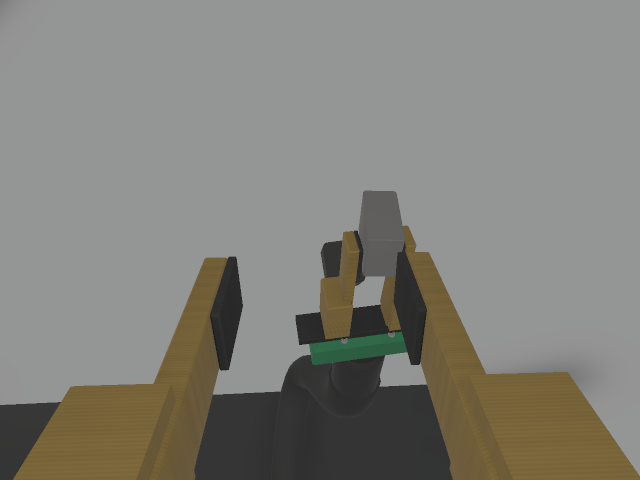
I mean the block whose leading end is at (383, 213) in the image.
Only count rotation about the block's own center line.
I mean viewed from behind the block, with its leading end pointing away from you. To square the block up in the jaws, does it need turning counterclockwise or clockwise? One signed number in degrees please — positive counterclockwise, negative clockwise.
-9

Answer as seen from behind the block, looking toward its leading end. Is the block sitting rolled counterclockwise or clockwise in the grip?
counterclockwise

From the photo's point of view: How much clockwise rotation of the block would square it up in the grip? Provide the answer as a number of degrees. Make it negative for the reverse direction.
-9
